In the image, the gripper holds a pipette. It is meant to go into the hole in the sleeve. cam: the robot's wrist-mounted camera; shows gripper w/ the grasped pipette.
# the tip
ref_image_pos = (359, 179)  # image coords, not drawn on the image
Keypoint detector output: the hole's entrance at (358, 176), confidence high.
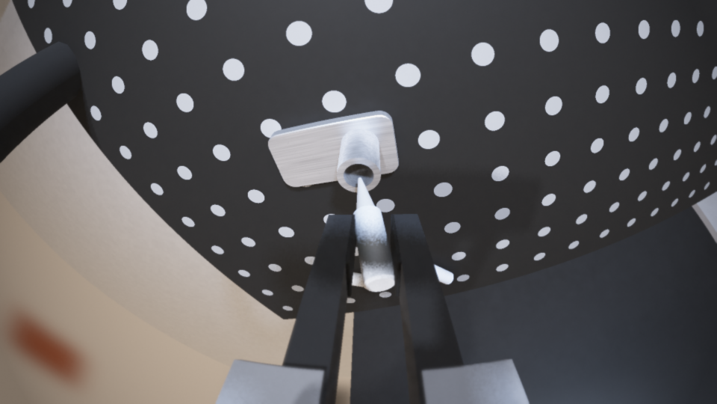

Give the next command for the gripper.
Tilt the pipette's tail end 9° left and 3° closer to the camera, pivoting on its tip. Then push it straight in.
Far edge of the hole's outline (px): (358, 187)
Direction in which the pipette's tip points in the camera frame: [-0.13, -0.72, 0.68]
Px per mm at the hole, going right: 1.9
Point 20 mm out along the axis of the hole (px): (357, 202)
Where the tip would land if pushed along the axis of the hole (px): (359, 177)
